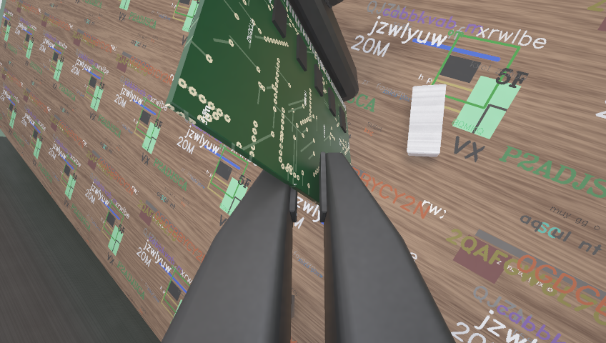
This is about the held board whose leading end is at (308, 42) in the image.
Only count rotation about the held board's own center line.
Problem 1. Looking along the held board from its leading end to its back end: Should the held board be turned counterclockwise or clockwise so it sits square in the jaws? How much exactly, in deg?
counterclockwise, 27.1°
